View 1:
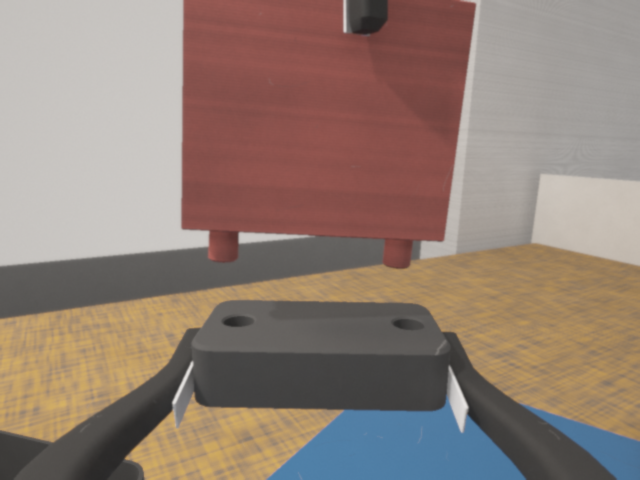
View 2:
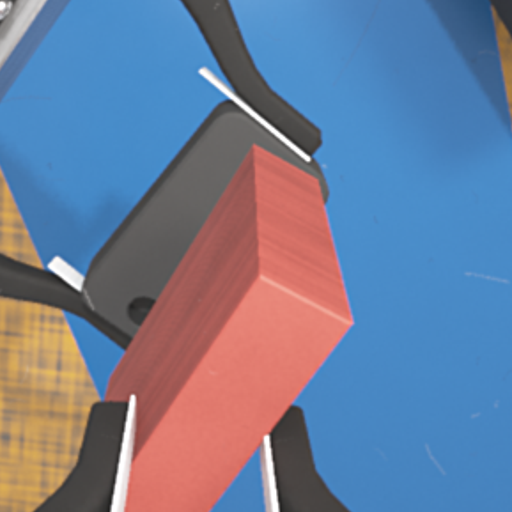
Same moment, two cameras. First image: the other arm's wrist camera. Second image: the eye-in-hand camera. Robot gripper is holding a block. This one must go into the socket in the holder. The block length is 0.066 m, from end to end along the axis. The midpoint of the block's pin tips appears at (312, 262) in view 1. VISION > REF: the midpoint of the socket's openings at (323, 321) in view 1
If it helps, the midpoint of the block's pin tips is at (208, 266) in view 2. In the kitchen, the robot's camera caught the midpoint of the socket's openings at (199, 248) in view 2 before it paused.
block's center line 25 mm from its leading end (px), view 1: (319, 168)
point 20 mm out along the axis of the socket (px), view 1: (324, 250)
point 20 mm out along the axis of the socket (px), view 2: (197, 281)
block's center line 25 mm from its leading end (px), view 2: (203, 322)
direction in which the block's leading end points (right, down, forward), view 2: [0.05, -0.44, 0.90]
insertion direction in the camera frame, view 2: [0.02, -0.38, 0.92]
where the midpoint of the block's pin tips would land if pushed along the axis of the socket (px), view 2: (209, 239)
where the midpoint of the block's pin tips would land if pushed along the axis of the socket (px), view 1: (311, 320)
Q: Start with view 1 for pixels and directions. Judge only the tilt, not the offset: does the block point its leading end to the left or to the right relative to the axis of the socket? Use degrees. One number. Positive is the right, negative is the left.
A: -3.5
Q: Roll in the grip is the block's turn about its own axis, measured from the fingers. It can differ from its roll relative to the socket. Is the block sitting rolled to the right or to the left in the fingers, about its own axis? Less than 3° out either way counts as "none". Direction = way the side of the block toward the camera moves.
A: left
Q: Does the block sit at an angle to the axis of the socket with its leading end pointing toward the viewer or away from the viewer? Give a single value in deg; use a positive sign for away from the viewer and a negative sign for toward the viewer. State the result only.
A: -1.1
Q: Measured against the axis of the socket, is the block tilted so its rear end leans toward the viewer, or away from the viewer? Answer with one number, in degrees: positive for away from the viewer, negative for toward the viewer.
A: +1.1
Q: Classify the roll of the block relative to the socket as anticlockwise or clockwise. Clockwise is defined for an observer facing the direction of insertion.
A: anticlockwise
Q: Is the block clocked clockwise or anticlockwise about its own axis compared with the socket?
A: anticlockwise
